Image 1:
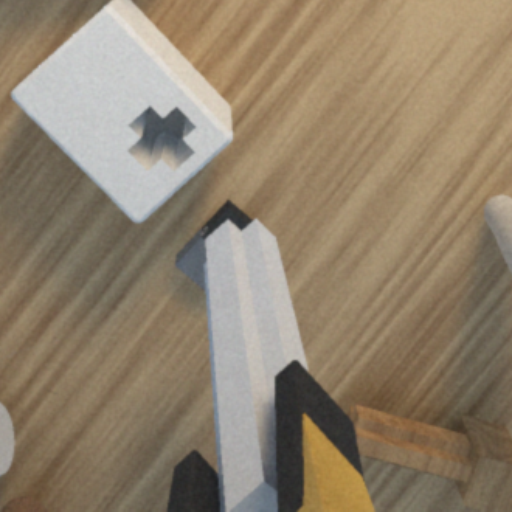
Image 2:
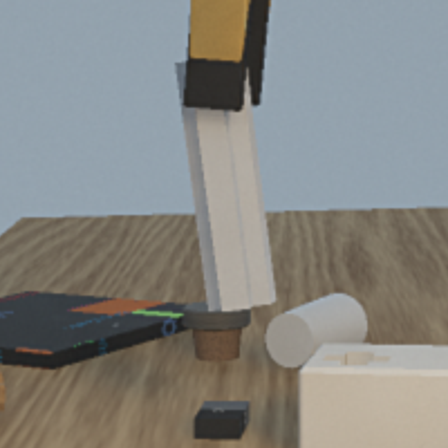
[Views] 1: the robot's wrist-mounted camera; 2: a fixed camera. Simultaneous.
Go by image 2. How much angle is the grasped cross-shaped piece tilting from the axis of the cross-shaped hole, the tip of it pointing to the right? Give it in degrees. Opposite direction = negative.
7

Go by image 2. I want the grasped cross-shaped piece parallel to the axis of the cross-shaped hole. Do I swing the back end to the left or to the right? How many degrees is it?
7° right

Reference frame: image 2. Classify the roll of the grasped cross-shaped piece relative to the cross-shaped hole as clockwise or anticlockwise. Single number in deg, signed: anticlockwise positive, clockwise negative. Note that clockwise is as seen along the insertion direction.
0

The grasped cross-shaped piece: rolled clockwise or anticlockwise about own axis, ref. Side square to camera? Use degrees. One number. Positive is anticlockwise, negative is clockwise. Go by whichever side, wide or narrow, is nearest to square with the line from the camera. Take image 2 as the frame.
-13

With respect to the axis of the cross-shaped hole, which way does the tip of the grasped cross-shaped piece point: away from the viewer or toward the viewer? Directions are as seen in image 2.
Toward

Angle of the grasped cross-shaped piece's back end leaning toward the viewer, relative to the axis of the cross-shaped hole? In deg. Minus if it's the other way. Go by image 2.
-3

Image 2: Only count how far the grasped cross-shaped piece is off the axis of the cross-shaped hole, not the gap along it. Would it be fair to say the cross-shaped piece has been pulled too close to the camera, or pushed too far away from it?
pushed

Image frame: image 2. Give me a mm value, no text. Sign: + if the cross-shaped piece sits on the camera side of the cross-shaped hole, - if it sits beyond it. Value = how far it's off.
-8.8

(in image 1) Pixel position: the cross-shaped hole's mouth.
[162, 138]

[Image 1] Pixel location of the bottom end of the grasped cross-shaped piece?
[240, 250]

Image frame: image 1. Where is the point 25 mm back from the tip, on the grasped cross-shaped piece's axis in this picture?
[248, 304]

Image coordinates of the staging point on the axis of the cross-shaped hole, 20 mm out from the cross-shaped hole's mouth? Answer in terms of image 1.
[156, 161]

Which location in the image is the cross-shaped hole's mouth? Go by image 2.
[356, 358]

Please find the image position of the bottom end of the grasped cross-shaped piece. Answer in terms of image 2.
[242, 305]

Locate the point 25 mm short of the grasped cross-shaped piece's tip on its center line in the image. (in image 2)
[233, 236]

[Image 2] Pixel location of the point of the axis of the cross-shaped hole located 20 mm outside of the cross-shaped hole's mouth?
[357, 302]

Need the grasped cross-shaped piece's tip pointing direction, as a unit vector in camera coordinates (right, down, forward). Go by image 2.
[0.15, 0.96, 0.23]

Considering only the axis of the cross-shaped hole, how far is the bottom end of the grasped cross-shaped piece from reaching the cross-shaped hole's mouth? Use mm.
18.2 mm

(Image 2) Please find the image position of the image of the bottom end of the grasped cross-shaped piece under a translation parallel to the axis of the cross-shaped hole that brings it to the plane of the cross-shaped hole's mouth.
[243, 355]

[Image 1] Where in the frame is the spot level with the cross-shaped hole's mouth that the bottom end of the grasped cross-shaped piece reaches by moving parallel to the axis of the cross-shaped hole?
[238, 224]
